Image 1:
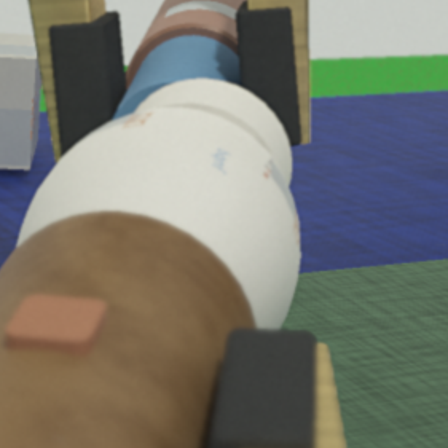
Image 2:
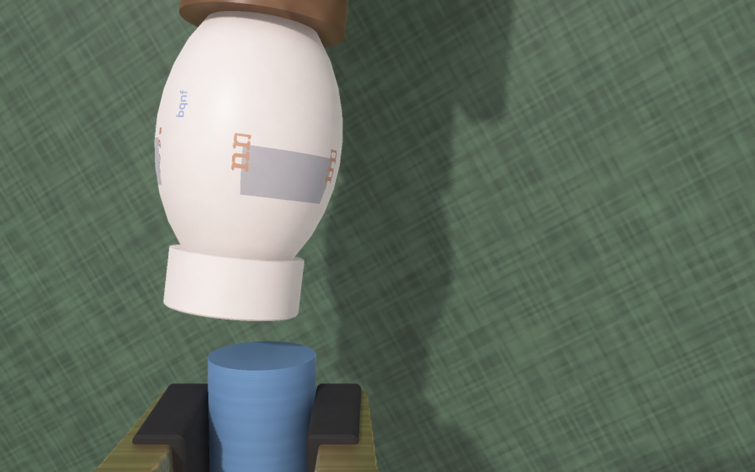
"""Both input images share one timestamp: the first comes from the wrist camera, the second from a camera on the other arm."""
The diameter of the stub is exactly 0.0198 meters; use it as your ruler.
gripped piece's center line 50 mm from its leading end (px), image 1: (124, 332)
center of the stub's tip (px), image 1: (174, 147)
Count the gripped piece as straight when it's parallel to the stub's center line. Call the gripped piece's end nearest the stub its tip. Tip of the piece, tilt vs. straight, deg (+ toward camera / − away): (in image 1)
6.0°
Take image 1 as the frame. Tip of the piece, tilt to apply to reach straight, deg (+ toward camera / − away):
-6.0°
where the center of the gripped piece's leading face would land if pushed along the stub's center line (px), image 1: (211, 142)
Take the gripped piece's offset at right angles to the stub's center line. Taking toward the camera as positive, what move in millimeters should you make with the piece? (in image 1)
-2.4 mm
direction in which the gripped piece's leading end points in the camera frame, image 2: [-0.12, 0.99, 0.04]
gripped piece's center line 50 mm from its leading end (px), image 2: (262, 35)
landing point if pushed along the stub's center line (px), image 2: (232, 354)
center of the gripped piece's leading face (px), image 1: (206, 160)
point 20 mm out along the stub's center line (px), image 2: (261, 247)
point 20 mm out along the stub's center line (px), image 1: (159, 191)
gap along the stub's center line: 8.7 mm
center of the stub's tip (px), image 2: (262, 354)
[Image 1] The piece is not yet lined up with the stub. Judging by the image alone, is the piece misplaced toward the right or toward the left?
Toward the right
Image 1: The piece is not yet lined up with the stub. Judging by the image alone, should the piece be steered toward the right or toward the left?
Toward the left
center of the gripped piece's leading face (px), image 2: (231, 308)
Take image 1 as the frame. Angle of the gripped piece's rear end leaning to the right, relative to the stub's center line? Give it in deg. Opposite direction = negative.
-4.2
